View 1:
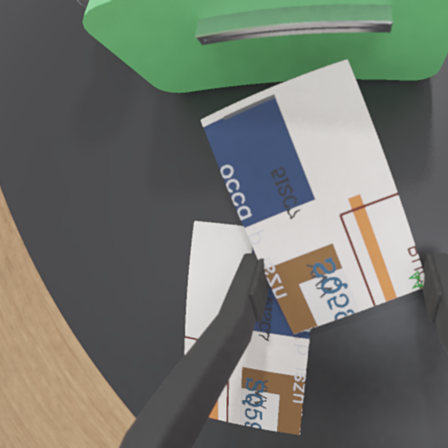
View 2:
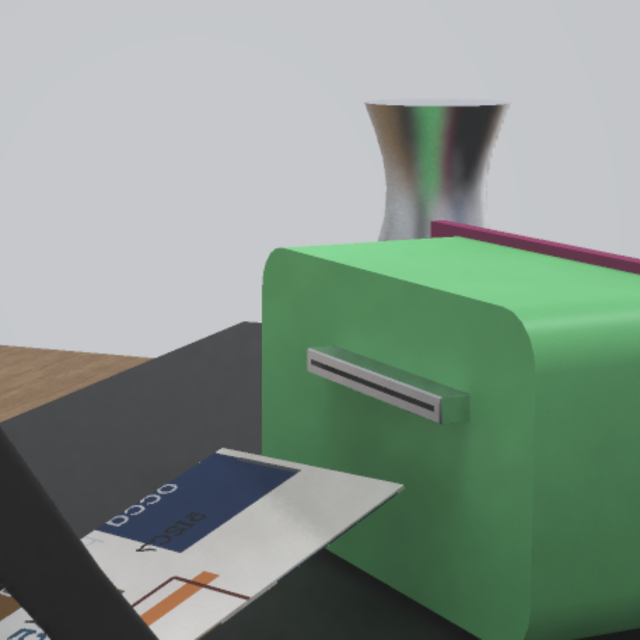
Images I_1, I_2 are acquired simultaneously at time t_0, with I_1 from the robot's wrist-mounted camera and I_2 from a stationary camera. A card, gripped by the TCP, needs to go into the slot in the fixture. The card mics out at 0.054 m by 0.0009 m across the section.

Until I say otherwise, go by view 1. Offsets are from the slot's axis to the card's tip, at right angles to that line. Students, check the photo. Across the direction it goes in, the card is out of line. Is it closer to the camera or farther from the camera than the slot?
Farther
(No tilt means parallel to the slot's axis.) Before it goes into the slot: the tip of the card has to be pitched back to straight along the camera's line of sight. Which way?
Away from the lens
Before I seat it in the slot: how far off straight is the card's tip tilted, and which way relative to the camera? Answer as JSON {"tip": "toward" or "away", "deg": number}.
{"tip": "toward", "deg": 12}
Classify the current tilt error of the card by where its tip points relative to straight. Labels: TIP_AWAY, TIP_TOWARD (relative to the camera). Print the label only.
TIP_TOWARD
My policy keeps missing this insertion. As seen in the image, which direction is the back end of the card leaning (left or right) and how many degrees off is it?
Right, 23 degrees
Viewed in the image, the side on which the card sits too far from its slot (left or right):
Left
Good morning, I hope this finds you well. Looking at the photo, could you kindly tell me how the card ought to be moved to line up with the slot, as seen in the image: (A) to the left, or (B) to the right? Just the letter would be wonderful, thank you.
B
